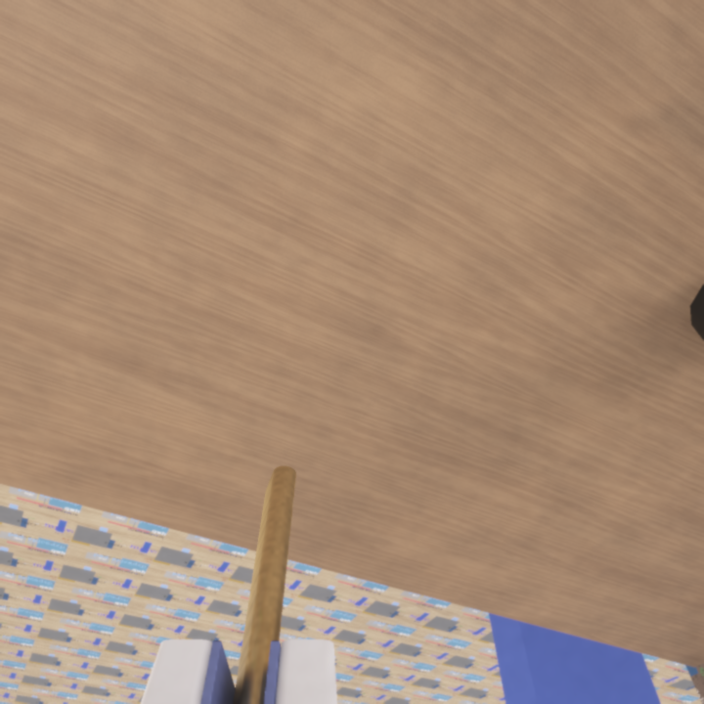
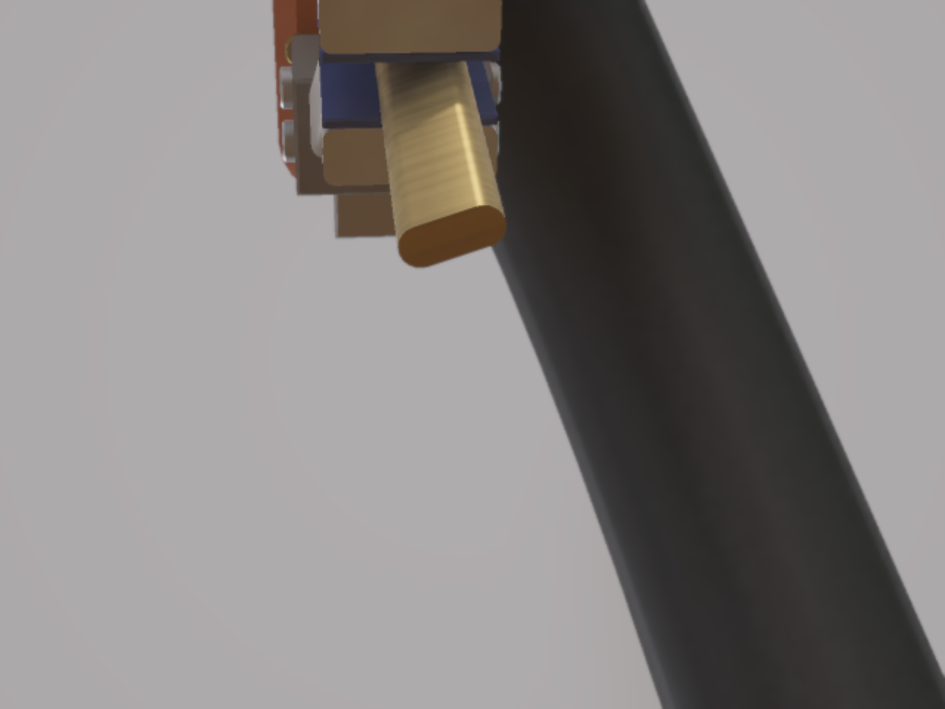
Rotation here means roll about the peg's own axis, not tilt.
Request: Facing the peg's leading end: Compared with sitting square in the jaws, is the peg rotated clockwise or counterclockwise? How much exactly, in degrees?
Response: 19 degrees counterclockwise

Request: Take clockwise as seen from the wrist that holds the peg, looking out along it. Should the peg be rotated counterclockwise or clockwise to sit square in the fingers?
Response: Counterclockwise

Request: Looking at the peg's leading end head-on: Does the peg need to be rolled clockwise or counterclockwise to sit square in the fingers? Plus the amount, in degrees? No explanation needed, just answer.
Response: 19 degrees clockwise
